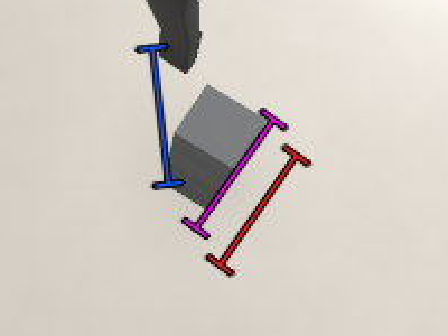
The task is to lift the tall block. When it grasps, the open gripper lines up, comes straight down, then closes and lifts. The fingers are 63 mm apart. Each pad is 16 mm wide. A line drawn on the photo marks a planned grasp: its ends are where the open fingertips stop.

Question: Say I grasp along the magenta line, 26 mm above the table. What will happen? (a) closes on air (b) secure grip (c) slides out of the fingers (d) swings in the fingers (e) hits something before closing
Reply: b
